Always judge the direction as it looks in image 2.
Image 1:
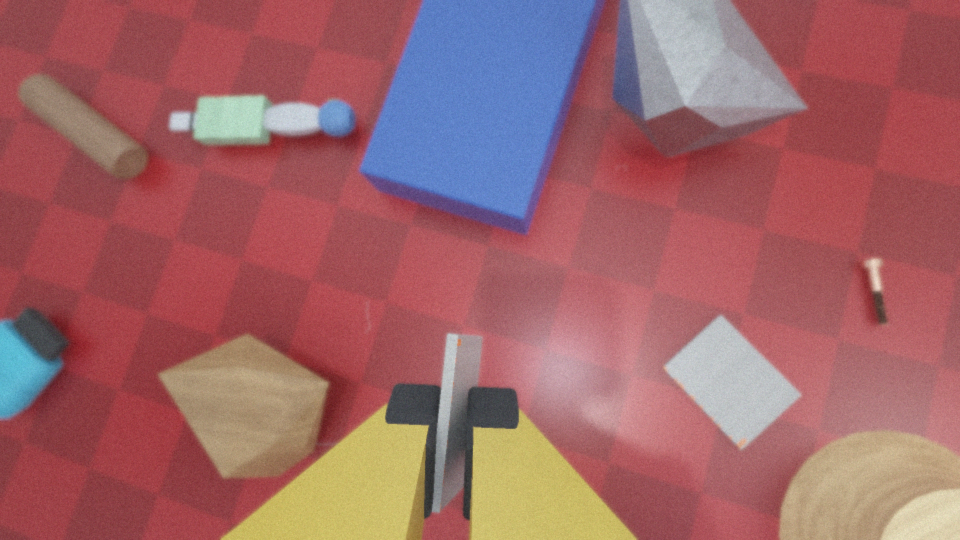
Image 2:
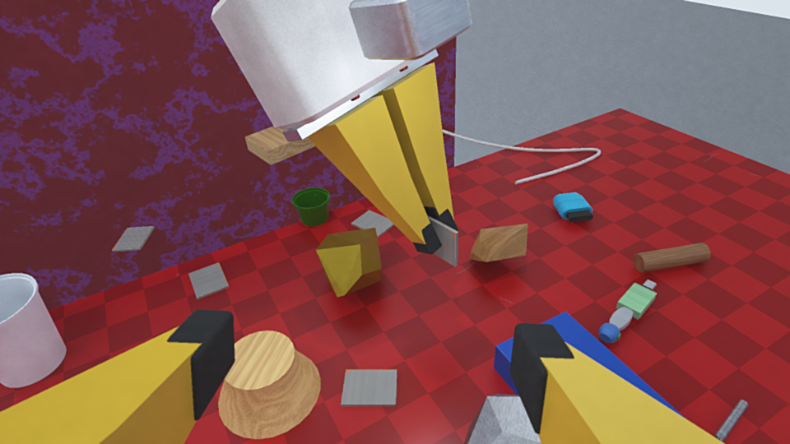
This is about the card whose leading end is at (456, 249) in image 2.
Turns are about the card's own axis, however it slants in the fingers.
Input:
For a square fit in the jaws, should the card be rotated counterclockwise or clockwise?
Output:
counterclockwise
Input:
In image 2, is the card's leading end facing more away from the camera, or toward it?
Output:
toward
